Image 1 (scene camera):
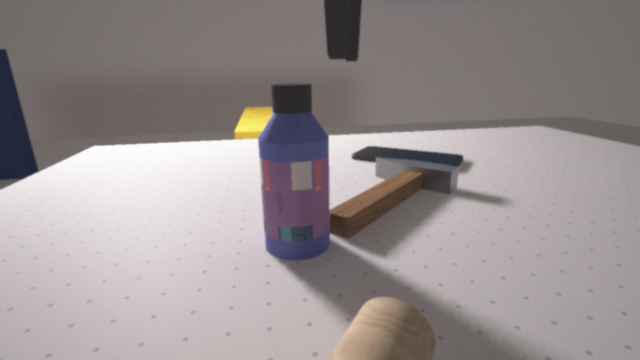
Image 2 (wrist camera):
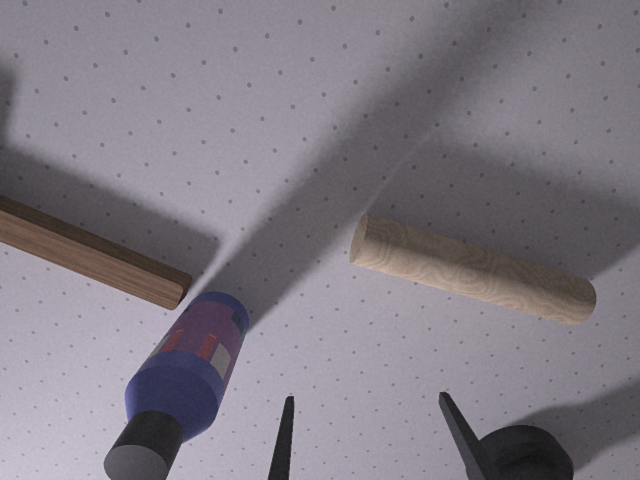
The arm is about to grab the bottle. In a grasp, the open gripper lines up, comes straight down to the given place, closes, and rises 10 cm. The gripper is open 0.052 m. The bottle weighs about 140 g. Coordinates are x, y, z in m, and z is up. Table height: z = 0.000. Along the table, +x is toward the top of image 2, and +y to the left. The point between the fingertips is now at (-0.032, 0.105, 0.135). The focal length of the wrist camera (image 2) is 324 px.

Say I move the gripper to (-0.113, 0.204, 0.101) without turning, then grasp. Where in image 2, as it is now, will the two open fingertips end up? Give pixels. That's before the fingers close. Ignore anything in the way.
(116, 475) and (213, 472)

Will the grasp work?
No
